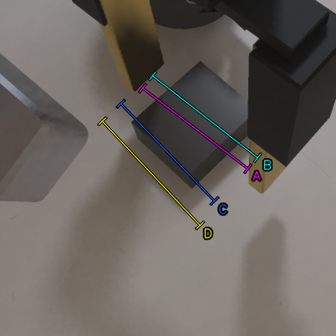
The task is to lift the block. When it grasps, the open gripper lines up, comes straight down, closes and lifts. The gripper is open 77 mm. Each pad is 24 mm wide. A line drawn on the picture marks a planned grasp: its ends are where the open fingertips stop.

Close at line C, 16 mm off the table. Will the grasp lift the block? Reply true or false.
true
